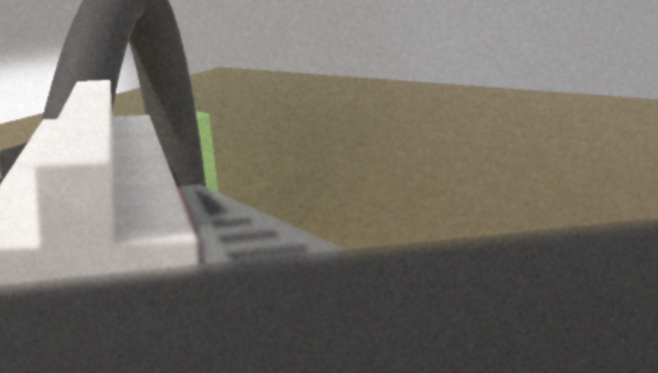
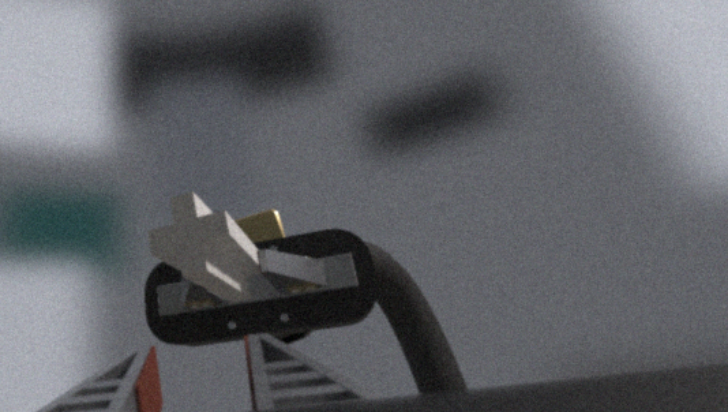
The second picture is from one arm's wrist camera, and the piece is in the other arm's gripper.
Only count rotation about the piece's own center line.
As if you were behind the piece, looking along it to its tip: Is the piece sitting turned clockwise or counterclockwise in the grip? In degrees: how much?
clockwise, 4 degrees
